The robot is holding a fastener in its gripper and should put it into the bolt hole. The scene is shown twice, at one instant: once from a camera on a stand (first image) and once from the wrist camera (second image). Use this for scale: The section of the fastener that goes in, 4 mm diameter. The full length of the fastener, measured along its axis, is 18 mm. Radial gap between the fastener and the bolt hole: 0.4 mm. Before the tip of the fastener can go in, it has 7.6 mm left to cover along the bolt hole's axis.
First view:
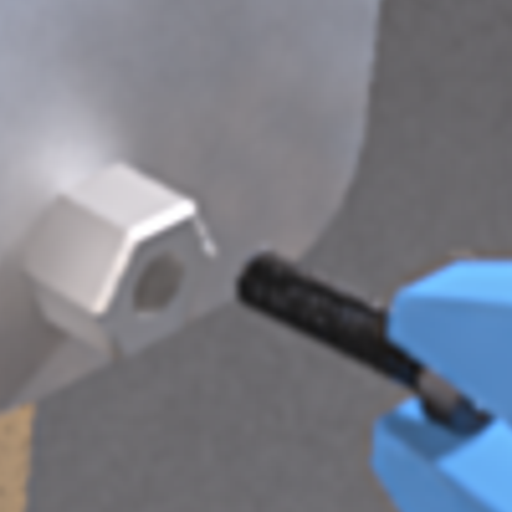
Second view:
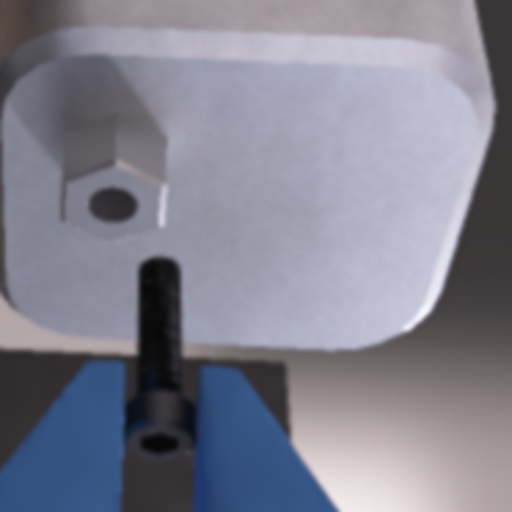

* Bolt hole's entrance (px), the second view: (112,205)

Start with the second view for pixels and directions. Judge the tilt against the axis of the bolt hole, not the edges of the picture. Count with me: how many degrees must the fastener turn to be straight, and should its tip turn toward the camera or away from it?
3.0 degrees, away from the camera.
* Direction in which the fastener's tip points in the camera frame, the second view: [0.04, -0.80, 0.60]
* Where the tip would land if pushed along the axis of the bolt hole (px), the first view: (163,225)
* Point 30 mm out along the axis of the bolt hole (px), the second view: (101,478)
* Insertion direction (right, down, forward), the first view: [-0.69, -0.39, 0.61]
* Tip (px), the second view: (159,268)
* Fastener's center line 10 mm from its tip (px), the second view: (159,361)
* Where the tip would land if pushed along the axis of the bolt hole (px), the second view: (160,207)

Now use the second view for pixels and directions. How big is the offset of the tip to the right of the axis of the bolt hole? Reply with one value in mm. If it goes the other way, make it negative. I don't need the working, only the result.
+4

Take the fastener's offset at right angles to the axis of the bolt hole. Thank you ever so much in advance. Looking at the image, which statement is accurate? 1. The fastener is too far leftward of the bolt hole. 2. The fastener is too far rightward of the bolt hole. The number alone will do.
2
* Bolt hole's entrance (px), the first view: (158,284)
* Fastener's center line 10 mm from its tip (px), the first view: (381,339)
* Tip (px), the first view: (253,275)
